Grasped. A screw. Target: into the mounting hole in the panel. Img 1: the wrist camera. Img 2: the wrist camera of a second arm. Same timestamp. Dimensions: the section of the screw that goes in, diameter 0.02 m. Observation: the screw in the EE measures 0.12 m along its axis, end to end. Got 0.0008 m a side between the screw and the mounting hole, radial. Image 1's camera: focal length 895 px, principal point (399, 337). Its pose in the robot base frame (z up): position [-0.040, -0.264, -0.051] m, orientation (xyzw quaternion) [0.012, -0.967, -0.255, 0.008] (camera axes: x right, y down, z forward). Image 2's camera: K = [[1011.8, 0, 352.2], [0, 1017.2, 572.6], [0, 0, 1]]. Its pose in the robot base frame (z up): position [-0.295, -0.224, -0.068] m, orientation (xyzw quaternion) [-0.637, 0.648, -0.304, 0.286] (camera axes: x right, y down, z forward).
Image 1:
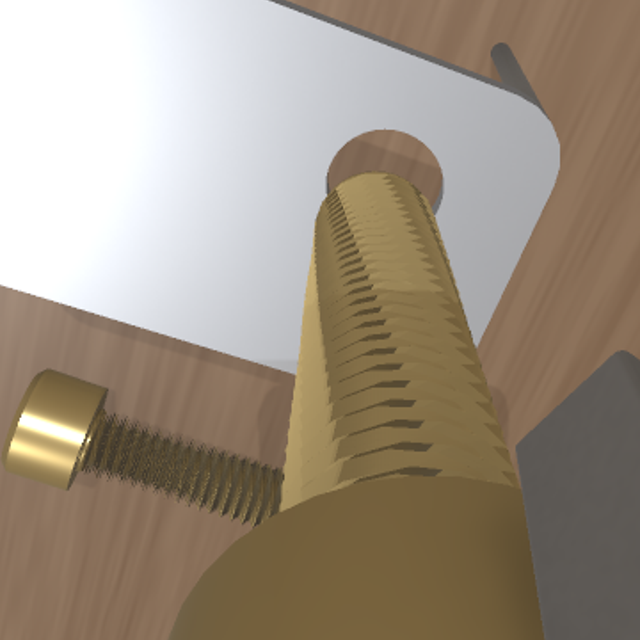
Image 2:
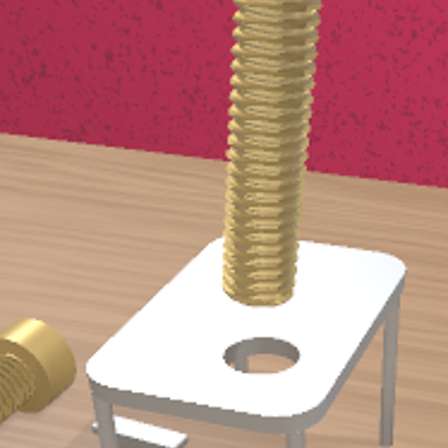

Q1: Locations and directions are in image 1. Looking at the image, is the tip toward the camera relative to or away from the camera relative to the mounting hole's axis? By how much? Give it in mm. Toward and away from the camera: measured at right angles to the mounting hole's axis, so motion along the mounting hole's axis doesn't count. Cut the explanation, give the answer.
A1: Away, 0.3 mm
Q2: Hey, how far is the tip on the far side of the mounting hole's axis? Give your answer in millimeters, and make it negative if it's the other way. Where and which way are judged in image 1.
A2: +0.3
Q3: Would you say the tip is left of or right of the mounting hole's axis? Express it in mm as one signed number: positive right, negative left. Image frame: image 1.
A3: -1.5
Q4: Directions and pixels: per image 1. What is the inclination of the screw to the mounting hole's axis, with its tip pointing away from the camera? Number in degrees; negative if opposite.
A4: +6
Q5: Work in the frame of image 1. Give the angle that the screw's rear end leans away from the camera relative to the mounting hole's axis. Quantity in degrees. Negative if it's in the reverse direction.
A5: -6
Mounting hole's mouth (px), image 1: (384, 187)
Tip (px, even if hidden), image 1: (375, 228)
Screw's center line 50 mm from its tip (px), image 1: (386, 353)
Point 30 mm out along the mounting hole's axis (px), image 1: (384, 255)
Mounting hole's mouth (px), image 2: (261, 355)
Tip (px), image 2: (258, 290)
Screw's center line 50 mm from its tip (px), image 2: (271, 94)
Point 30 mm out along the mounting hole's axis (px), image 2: (257, 251)
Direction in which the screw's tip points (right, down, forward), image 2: [-0.13, 0.73, 0.67]
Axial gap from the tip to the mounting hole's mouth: 18.5 mm
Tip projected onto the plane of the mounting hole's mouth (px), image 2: (260, 352)
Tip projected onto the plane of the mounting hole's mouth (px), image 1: (376, 188)
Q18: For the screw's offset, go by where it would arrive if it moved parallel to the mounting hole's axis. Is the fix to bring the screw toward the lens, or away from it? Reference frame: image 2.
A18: Toward the lens, 1.5 mm.
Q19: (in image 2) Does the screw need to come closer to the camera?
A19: Yes.
